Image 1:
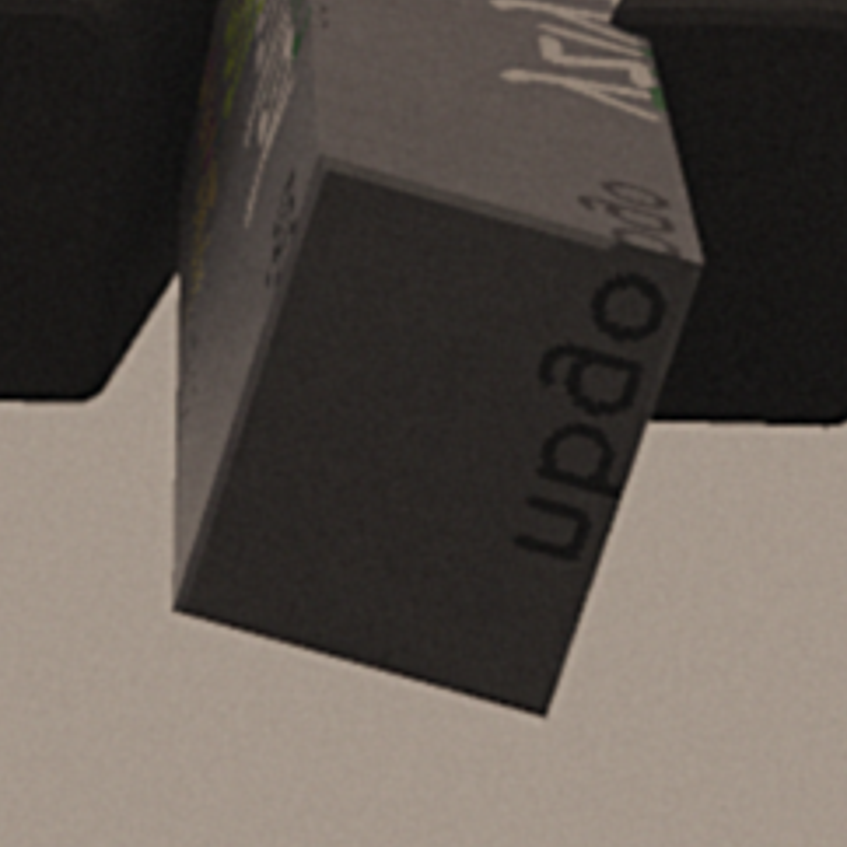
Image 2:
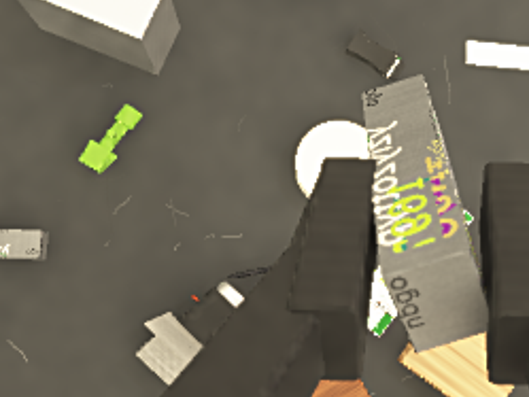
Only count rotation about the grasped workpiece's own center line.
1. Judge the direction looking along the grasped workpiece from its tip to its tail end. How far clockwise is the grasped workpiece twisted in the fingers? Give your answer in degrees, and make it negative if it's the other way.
18

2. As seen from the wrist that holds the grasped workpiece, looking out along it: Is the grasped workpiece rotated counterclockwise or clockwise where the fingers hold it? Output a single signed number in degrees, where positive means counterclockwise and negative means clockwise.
18
